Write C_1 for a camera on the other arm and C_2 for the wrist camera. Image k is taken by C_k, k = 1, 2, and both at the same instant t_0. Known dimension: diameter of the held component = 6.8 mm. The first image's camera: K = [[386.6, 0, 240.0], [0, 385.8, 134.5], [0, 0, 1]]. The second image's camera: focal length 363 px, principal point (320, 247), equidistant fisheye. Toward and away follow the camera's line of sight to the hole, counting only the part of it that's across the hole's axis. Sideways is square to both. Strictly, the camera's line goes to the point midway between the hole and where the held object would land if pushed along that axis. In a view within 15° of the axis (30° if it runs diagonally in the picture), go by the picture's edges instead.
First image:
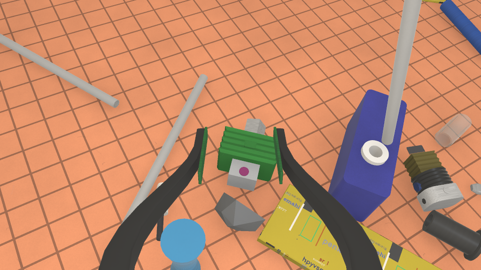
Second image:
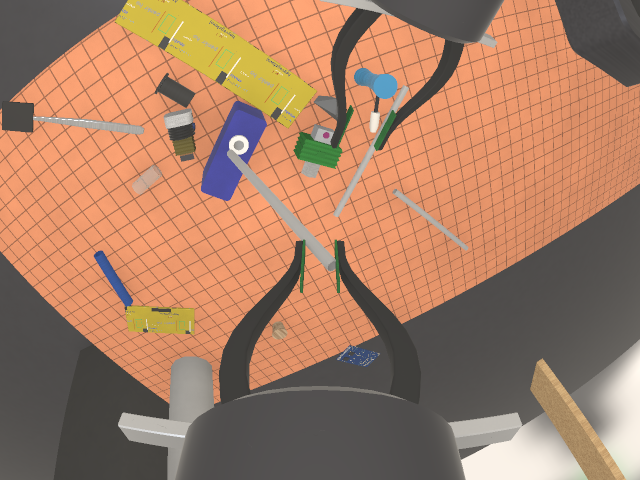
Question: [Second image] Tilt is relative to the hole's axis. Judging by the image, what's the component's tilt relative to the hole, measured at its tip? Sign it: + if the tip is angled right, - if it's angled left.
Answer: -17°
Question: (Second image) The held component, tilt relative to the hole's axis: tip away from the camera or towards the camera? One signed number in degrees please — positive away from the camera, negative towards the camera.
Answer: -4
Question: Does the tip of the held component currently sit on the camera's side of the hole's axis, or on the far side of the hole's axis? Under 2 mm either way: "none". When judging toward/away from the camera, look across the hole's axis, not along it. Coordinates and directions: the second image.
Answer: far side
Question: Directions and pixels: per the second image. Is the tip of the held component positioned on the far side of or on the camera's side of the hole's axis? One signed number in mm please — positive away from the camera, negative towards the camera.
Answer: 5
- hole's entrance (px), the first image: (375, 151)
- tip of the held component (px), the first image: (387, 140)
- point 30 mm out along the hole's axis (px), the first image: (395, 125)
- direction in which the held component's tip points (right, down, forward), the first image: [0.20, 0.56, 0.80]
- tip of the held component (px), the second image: (230, 153)
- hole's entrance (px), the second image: (238, 145)
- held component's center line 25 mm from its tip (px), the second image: (240, 164)
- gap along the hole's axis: 5 mm
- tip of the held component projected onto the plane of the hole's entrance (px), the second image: (230, 151)
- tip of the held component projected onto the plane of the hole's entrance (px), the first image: (384, 144)
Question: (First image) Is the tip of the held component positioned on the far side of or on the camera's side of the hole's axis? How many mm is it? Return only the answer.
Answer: 9 mm to the far side
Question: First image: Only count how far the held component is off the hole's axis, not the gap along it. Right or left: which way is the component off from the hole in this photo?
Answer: It's off to the right.
